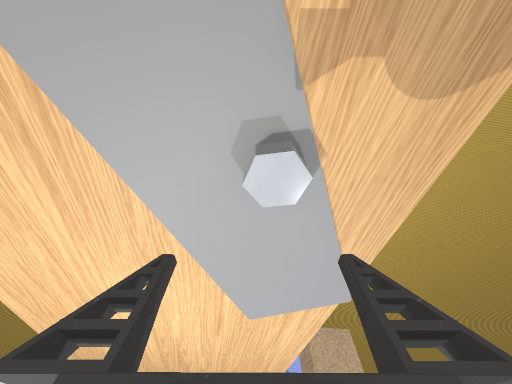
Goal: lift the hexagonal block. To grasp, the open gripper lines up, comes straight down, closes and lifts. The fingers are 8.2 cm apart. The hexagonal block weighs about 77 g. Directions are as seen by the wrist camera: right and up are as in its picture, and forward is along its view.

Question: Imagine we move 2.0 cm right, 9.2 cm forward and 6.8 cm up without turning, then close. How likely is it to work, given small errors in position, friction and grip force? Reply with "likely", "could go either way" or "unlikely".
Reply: could go either way
